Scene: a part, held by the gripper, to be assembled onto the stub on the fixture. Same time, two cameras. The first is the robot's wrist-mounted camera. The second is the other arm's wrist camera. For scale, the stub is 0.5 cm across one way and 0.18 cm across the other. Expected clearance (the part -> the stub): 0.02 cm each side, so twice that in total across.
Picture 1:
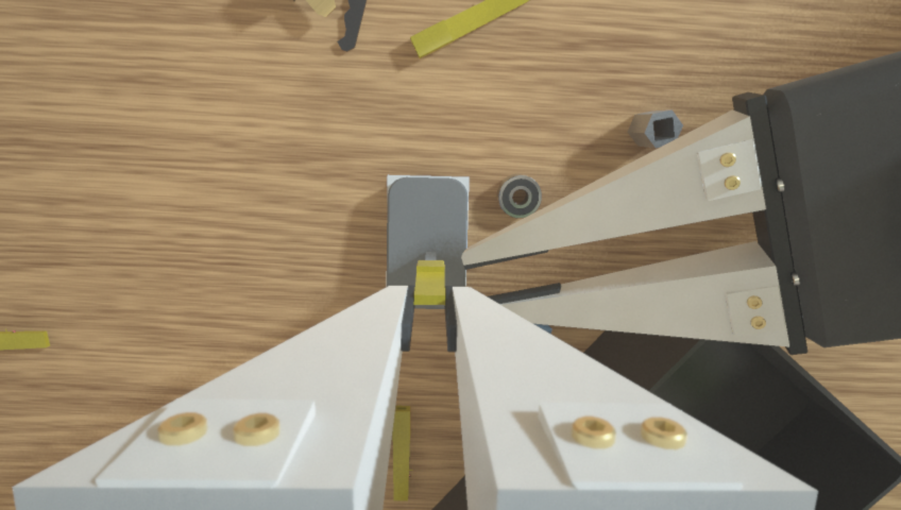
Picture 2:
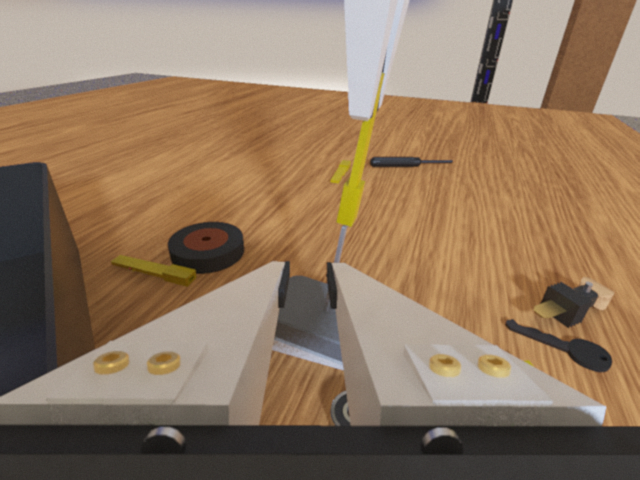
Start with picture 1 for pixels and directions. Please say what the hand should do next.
It's lined up and straight, so slide it straight on.
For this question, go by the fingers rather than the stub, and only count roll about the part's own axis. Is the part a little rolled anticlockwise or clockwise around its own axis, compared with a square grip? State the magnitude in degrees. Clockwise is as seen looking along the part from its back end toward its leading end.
0 deg
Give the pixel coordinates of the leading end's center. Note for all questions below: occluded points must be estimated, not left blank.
x=430, y=269
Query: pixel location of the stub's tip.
x=430, y=268
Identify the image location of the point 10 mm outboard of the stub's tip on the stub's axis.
x=430, y=272
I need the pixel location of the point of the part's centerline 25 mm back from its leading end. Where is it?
x=430, y=279
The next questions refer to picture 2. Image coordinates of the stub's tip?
x=345, y=224
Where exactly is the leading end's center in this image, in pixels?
x=346, y=219
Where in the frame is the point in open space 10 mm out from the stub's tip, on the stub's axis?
x=349, y=205
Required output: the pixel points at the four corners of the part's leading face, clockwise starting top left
x=342, y=212, x=356, y=217, x=351, y=227, x=335, y=222
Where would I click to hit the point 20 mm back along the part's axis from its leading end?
x=355, y=179
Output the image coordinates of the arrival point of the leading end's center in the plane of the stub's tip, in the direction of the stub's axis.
x=345, y=224
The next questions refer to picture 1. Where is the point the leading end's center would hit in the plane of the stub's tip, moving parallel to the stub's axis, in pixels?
x=430, y=268
